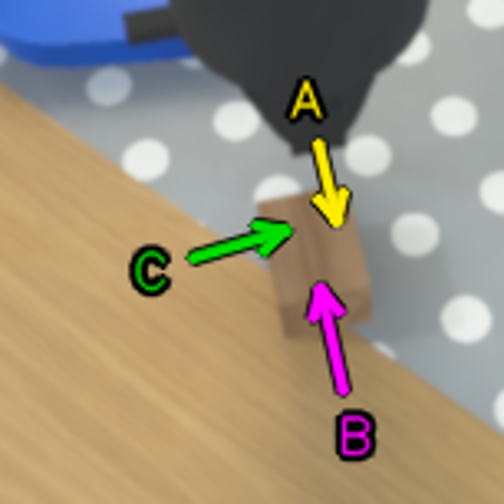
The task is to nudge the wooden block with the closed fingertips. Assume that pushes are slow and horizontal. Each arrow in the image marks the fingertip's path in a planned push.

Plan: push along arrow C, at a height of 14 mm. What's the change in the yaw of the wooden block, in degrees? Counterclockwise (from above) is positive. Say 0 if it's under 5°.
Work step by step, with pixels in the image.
The push goes from (193, 257) to (285, 230).
In the image, it goes mostly right.
The center of mass is at (315, 262).
The push's line passes above the center of mass.
Pushing right, above the center of mass, turns it clockwise.
Answer: -42
